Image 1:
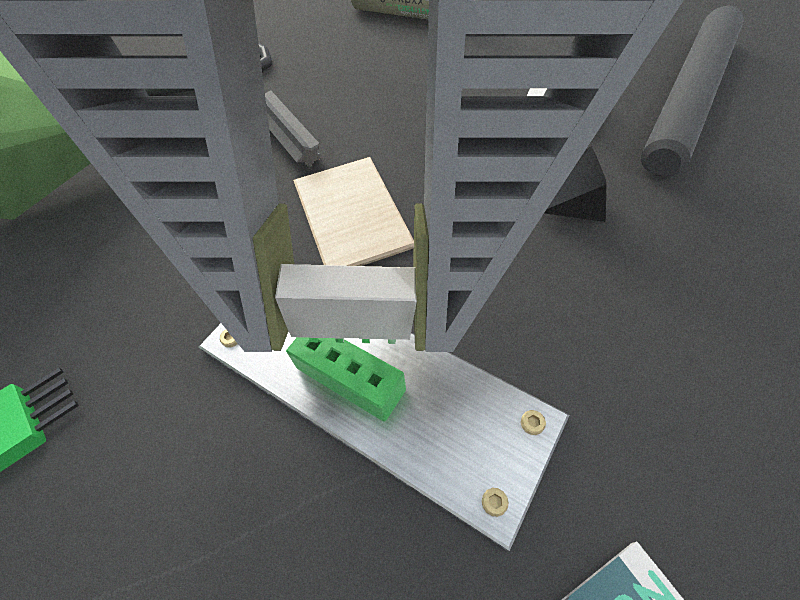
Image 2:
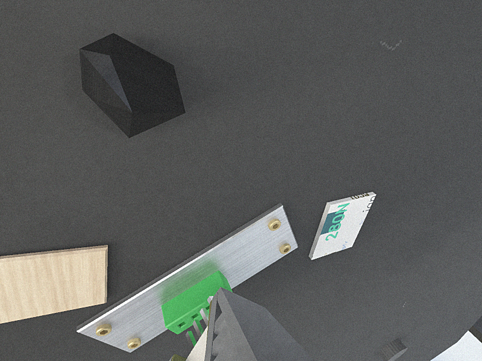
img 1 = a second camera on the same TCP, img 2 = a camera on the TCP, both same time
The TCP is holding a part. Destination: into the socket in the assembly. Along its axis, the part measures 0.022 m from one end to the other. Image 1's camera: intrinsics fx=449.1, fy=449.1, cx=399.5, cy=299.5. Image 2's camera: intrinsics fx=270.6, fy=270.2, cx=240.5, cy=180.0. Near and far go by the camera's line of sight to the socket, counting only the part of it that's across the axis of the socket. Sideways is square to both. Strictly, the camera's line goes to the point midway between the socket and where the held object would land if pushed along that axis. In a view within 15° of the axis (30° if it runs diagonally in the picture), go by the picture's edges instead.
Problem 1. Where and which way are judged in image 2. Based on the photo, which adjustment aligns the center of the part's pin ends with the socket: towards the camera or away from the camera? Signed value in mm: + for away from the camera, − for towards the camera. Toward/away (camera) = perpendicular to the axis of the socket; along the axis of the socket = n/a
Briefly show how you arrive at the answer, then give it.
Image 2: leading end at [199, 315], socket at [201, 312]
Image 1: leading end at [353, 339], socket at [343, 361]
Let g be the gap along the axis, d the offset away from image 2's camera, and s the offset to the right in image 2
s ≈ -1.1 mm
In image 2 it looks 0.5 mm out along the axis: 0.88 g + 0.47 d = 0.5
In image 1 it looks 3.4 mm across the axis (right is positive): -0.96 d + 0.29 s = 3.4
Solving: g = 2.6 mm, d = -3.9 mm
Answer: 3.9

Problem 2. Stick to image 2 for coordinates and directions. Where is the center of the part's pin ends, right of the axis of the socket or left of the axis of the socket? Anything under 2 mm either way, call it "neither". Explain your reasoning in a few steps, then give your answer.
Leading end at [199, 315], socket at [201, 312]
Gap along the axis ≈ 2.7 mm
Pushed straight in, it lands at [196, 308]
Its miss has a component of 3.5 px left
Scale that way ≈ 3.1 px/mm
Offset = 3.5 / 3.1 = 1.1 mm
Answer: neither

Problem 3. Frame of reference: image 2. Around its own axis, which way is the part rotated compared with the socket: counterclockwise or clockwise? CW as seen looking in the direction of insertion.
Counterclockwise
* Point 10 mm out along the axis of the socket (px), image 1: [333, 337]
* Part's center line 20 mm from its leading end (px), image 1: [348, 288]
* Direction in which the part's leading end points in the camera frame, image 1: [-0.05, 0.48, 0.88]
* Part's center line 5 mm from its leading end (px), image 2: [205, 328]
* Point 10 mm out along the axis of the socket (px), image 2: [210, 341]
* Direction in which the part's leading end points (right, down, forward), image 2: [-0.51, -0.47, 0.72]
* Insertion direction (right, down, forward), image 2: [-0.40, -0.55, 0.74]
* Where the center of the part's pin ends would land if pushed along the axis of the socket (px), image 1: [355, 345]
